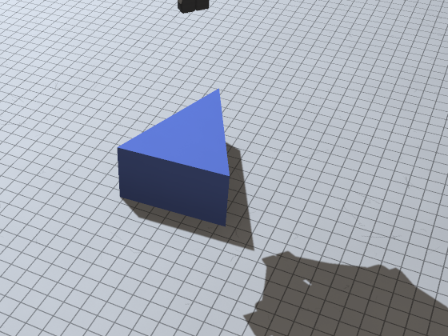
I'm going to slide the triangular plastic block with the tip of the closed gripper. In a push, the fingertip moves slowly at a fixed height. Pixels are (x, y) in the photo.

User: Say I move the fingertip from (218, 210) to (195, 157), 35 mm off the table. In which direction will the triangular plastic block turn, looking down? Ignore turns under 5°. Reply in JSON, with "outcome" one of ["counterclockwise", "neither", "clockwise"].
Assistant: {"outcome": "counterclockwise"}
